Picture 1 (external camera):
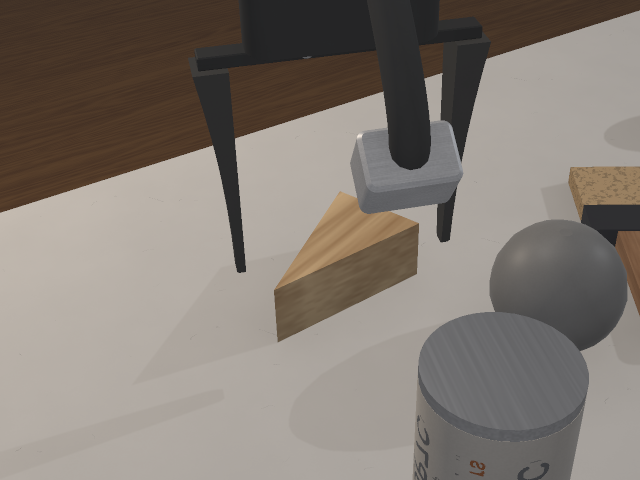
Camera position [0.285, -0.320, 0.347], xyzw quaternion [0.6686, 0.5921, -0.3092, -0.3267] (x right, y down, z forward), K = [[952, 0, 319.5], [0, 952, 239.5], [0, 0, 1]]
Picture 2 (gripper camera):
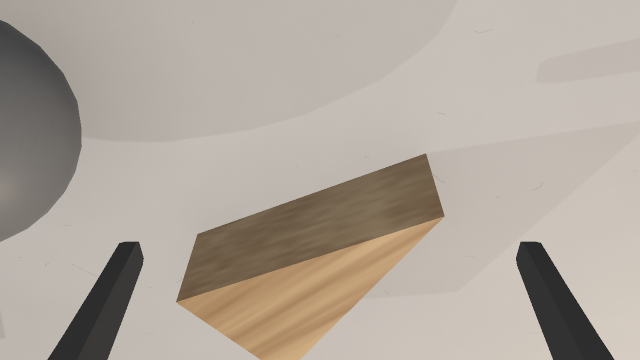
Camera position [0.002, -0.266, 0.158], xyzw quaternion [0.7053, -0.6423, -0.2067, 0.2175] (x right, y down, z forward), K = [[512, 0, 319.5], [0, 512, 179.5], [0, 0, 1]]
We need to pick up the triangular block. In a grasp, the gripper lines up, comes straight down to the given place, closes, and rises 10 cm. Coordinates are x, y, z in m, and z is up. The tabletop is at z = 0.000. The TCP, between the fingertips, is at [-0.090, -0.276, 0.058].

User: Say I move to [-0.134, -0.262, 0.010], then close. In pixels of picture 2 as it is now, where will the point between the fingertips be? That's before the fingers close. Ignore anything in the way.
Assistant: [282, 244]

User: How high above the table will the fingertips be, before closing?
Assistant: 0.010 m

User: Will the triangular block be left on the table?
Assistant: No
